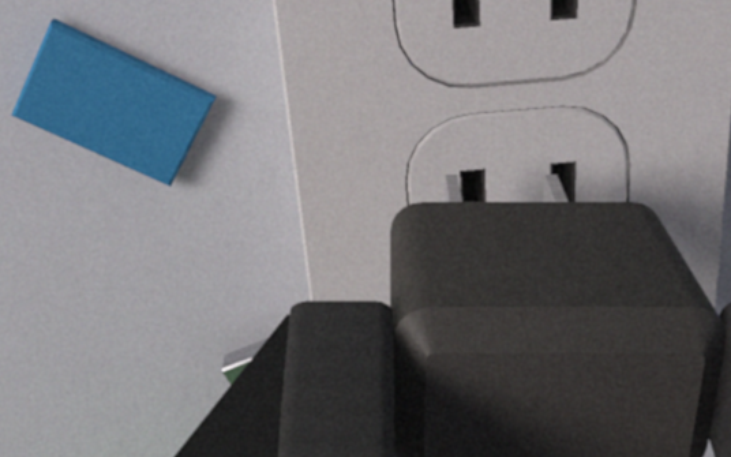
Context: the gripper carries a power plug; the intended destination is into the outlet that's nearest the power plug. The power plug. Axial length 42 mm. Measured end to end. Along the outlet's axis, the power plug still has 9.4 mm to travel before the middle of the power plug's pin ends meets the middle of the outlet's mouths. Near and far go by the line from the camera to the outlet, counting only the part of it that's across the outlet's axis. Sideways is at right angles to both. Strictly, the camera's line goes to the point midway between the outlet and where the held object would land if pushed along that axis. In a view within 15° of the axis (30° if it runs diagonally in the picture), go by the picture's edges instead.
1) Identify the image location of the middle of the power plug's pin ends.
(499, 195)

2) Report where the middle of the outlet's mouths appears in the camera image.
(518, 192)

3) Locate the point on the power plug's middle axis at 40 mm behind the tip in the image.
(555, 399)

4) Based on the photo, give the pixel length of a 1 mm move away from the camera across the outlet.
6.2

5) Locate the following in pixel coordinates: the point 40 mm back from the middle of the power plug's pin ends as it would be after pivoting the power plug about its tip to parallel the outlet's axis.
(569, 406)

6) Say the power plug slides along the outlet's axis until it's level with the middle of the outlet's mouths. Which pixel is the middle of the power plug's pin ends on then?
(489, 164)

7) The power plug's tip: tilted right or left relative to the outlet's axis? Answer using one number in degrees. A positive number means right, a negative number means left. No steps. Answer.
+1

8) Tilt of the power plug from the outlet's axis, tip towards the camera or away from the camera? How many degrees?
Away, 2°

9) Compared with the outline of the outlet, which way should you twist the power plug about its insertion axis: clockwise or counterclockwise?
Twist it counterclockwise.

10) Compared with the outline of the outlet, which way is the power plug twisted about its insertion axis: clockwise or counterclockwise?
It's twisted clockwise.

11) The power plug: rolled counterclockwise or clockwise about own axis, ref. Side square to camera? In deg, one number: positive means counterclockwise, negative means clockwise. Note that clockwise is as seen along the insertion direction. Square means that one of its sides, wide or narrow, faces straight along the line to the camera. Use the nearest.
-17

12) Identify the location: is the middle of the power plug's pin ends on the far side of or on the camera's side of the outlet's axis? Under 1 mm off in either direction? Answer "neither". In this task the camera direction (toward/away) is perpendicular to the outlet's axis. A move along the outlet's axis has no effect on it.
Camera's side

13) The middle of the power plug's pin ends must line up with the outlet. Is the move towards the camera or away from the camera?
Away

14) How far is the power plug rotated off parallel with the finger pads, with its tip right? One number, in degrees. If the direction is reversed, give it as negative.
0
